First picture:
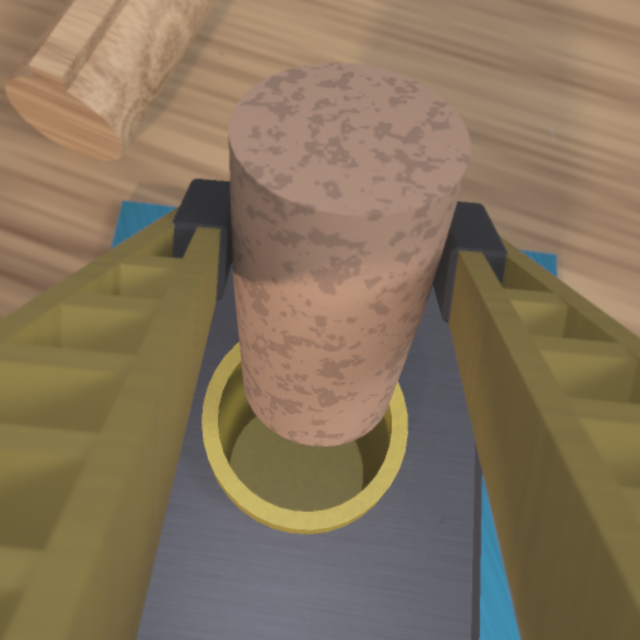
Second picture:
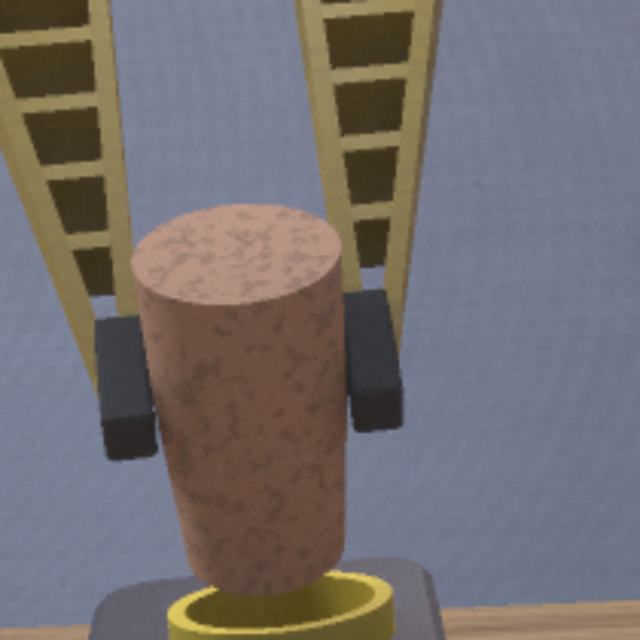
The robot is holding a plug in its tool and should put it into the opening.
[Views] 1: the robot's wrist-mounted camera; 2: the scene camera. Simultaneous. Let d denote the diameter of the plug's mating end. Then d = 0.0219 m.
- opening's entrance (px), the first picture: [304, 418]
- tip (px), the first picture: [317, 379]
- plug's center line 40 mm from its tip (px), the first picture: [349, 132]
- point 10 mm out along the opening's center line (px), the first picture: [307, 400]
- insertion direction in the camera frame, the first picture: [0.01, 0.49, 0.87]
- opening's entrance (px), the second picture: [280, 601]
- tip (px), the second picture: [266, 548]
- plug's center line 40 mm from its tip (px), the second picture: [236, 253]
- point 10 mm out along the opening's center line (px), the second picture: [272, 520]
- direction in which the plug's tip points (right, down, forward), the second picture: [0.02, 0.87, 0.50]
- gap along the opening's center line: 7 mm
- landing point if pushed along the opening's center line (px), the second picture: [272, 609]
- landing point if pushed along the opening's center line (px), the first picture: [314, 394]
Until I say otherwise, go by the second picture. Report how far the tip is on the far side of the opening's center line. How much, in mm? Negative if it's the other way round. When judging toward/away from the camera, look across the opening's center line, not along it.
-3
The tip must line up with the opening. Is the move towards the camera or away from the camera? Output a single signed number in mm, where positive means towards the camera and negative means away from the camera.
-3
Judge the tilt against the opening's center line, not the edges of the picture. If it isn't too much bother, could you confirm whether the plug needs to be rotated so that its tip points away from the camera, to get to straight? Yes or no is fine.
No
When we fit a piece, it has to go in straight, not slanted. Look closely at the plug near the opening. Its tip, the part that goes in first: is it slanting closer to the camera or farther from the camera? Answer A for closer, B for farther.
B
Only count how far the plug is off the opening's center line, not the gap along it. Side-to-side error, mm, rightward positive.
-1 mm
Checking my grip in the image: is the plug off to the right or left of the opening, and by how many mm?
Left, 1 mm
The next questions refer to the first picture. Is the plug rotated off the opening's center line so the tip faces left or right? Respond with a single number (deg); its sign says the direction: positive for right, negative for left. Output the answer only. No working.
-2
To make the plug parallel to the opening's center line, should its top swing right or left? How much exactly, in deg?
left, 2°
